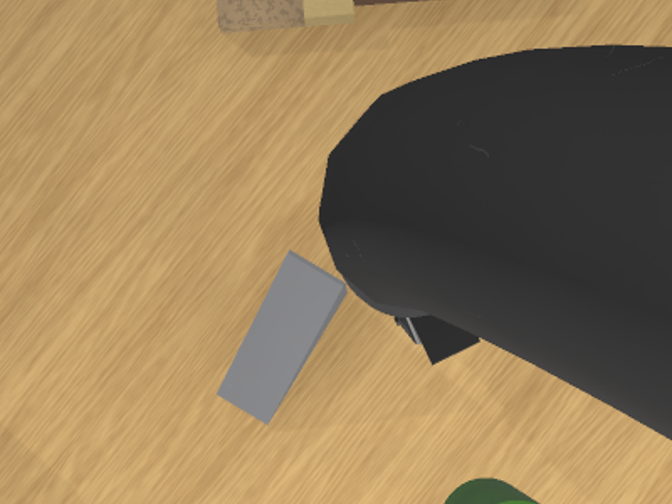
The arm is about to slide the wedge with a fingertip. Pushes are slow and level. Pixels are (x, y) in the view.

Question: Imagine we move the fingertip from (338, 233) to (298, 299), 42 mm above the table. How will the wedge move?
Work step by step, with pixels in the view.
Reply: In the view, it goes mostly down.
The center of mass is at (291, 321). Projected to the push's height, it's at (287, 317).
The push's line passes through the center of mass.
Pushing down, through the center of mass, slides it with almost no turn.
Answer: It slides along with almost no turn.
